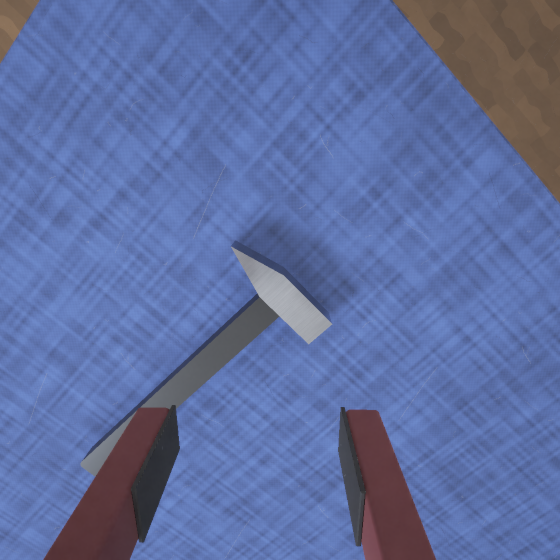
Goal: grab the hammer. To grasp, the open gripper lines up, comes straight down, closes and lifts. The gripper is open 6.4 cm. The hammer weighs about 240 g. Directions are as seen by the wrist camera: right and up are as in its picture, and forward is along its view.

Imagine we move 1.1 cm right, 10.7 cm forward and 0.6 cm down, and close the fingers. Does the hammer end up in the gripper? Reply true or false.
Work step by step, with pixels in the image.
Open fingertips: (237, 372) and (328, 373)
Their height above the table: 1.1 cm
Way in: a finger hits the hammer at (226, 363).
Answer: false

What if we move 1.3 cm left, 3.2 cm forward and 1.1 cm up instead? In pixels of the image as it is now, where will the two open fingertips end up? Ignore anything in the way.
(169, 377) and (300, 378)

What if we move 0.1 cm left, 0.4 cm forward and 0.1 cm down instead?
(178, 426) and (334, 428)
